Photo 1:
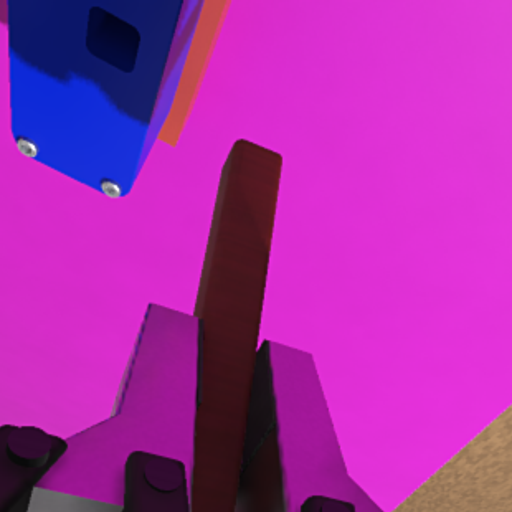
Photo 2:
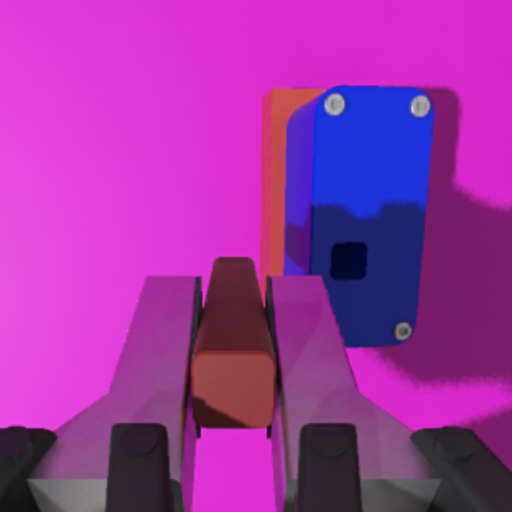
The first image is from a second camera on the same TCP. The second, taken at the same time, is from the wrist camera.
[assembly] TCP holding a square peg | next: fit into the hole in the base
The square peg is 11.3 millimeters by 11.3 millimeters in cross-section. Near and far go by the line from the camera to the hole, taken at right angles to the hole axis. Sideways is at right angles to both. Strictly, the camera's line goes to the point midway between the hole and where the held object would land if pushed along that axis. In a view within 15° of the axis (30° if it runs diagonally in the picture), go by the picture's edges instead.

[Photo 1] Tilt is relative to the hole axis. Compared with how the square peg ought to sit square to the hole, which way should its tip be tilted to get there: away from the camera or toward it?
Toward it
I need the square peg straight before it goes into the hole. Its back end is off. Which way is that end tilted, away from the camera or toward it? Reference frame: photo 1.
Toward the camera.
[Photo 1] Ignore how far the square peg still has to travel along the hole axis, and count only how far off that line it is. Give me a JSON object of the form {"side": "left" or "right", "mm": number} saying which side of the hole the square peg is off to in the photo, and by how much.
{"side": "right", "mm": 38.0}
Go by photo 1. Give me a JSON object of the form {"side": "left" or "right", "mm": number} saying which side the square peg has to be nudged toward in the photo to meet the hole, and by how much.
{"side": "left", "mm": 38.0}
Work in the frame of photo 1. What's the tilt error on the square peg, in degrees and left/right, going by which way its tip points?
7.8° left
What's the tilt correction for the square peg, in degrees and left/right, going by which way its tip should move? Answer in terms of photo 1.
7.8° right
